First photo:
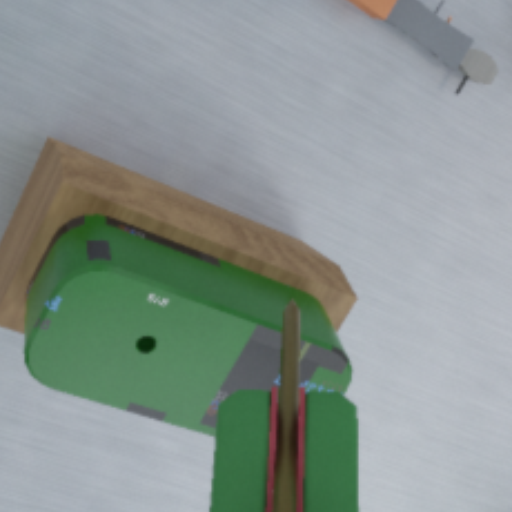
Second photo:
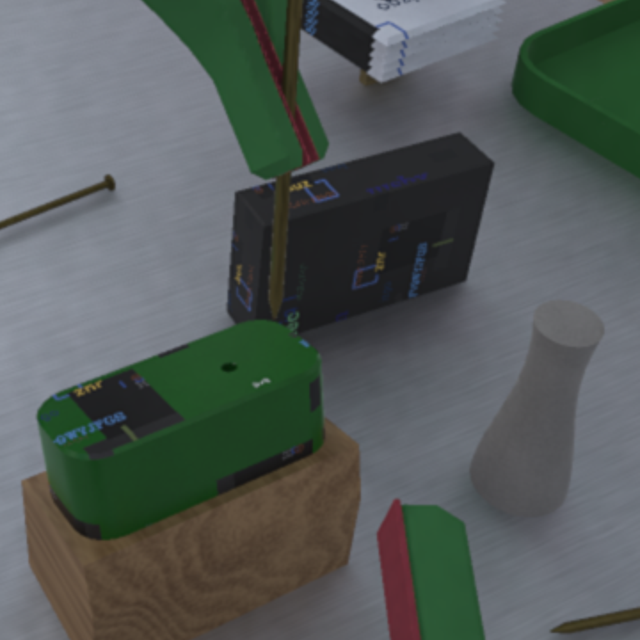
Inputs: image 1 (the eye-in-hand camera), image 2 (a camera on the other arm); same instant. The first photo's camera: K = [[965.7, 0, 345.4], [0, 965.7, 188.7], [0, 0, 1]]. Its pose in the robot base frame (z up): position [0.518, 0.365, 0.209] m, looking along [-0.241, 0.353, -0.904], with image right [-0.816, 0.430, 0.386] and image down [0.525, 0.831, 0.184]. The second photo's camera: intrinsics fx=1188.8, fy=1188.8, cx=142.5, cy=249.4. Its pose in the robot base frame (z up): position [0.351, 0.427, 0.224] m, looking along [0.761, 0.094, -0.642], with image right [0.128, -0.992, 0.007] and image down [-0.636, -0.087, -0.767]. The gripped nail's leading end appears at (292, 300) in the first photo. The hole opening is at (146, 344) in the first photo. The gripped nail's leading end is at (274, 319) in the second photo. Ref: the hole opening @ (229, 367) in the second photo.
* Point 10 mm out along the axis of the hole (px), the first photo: (152, 378)
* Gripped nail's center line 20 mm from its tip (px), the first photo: (289, 384)
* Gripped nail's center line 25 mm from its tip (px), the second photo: (283, 174)
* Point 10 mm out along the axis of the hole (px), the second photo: (225, 324)
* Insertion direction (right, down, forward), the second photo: [0.11, 0.88, 0.46]
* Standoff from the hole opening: 27.0 mm
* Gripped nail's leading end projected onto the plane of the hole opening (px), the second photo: (283, 447)
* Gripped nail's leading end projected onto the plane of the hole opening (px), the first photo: (255, 218)
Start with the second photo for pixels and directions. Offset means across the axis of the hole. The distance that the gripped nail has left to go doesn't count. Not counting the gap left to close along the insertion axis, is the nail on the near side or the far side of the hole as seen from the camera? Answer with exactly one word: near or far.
near
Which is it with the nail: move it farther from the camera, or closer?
Move it farther from the camera, 27.6 mm.
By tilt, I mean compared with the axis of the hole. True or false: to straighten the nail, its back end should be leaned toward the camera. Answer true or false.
true
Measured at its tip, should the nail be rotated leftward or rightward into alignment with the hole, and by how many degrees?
Rightward, 7.5°
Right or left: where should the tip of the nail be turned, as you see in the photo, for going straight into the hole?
right
